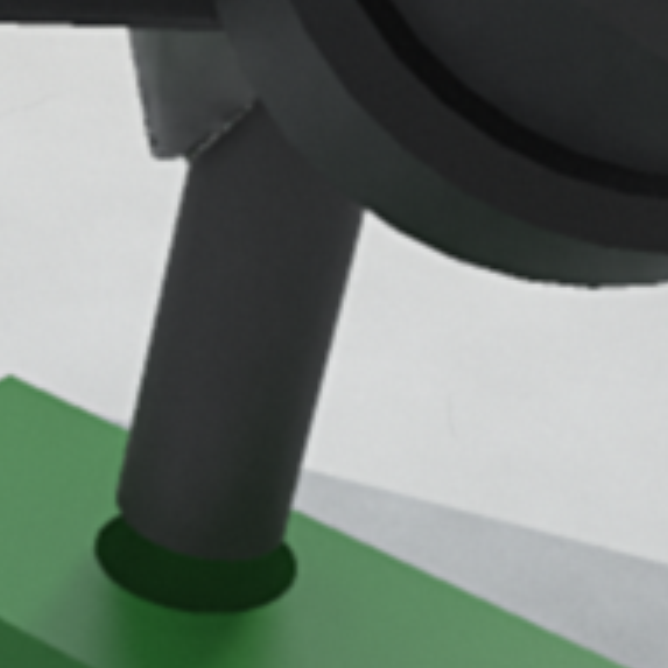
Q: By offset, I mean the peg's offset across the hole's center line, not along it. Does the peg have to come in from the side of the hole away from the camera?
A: Yes

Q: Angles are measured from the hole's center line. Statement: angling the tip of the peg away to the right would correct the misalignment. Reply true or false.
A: true

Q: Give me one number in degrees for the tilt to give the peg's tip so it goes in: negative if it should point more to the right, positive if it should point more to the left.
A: -5°
